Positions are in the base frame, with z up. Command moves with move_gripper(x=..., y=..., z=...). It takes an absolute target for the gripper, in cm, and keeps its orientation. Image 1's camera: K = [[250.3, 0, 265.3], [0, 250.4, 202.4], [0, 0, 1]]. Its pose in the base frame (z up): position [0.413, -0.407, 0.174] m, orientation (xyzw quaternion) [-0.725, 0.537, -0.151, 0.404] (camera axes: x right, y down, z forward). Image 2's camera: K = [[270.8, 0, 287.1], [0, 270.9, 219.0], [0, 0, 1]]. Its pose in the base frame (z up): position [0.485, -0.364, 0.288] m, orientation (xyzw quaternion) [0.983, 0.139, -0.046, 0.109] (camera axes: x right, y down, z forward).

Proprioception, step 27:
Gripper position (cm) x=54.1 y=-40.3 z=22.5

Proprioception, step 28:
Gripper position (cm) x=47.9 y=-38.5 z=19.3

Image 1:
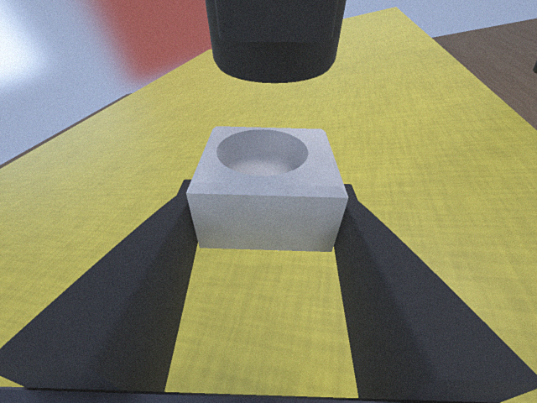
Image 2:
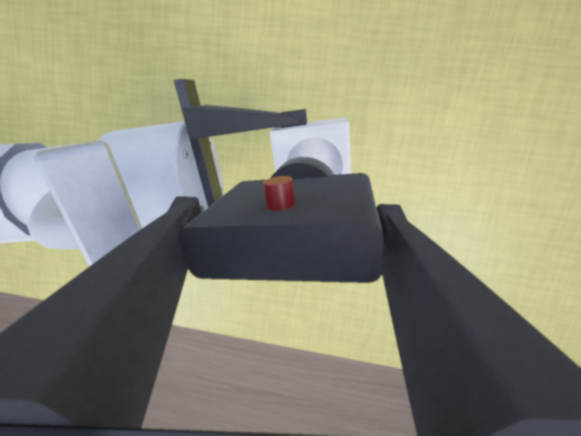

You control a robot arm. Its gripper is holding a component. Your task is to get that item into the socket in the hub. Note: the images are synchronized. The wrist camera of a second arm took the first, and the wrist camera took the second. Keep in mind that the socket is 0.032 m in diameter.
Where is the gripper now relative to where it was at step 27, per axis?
x=-6.2 y=1.8 z=-3.2
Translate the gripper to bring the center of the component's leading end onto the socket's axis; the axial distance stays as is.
move_gripper(x=48.2, y=-38.1, z=19.4)
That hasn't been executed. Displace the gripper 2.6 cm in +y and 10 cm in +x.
move_gripper(x=57.9, y=-35.9, z=19.3)
